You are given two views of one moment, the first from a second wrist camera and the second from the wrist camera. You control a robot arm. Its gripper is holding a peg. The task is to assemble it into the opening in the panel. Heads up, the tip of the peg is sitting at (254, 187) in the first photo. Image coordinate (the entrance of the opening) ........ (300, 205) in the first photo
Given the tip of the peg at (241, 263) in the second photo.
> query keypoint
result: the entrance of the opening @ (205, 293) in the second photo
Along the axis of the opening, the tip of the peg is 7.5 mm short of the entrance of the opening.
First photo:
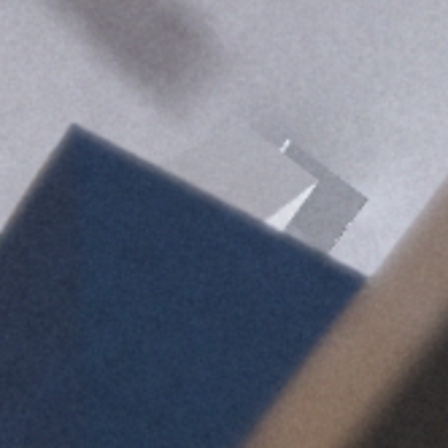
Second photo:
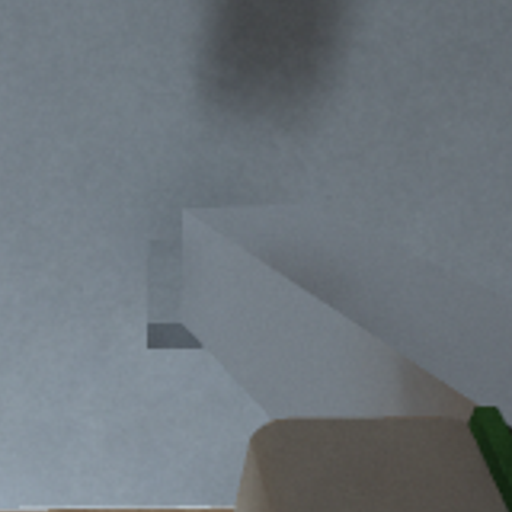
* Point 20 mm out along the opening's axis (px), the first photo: (256, 258)
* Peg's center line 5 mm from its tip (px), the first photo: (240, 196)
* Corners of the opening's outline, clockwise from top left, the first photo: (287, 138), (368, 198), (314, 272), (235, 212)
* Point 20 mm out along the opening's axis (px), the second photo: (263, 364)
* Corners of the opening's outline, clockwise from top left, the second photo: (148, 240), (266, 236), (262, 346), (146, 349)
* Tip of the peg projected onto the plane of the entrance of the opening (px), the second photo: (220, 243)
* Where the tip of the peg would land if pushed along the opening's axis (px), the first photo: (270, 170)

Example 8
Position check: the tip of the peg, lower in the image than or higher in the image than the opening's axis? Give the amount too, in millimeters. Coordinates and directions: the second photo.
4.9 mm higher

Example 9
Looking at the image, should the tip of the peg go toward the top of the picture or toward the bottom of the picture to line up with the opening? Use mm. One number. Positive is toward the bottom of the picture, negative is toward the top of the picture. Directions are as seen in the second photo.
4.9

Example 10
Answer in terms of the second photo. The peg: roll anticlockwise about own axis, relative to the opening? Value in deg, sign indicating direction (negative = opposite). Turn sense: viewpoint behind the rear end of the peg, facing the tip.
0.0

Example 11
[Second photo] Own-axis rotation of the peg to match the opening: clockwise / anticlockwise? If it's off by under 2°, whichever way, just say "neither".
neither

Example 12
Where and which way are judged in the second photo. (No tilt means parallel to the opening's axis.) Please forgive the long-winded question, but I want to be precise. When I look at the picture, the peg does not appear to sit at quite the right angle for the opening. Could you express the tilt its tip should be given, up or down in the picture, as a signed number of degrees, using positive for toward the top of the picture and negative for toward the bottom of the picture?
+3.7°

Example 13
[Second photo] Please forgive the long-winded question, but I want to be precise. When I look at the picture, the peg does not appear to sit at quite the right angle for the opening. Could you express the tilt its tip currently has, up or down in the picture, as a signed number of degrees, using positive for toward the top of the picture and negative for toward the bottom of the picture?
-3.7°
